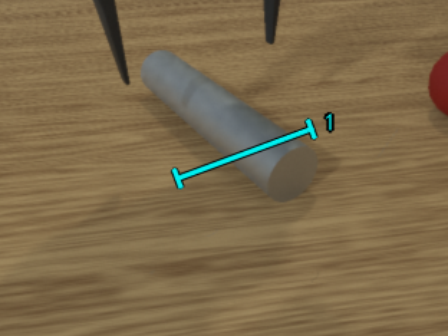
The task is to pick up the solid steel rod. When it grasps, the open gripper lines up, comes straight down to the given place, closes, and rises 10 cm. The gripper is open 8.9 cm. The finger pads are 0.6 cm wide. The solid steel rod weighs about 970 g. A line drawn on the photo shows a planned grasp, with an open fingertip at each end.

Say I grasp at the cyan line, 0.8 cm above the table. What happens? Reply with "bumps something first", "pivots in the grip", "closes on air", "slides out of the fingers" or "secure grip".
pivots in the grip
